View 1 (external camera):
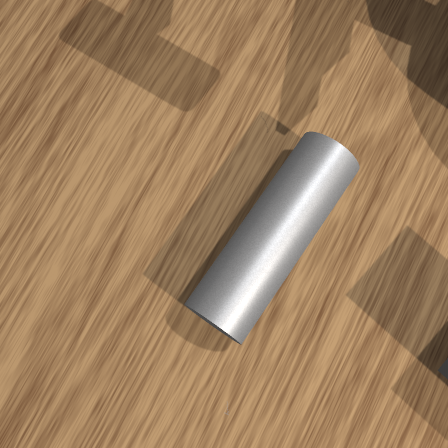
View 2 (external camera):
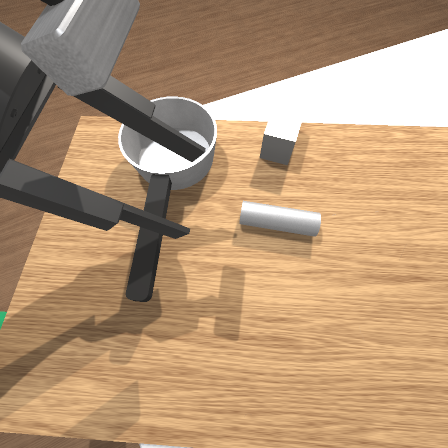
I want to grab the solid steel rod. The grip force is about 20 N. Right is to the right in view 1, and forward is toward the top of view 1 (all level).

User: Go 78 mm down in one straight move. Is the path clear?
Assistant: No.
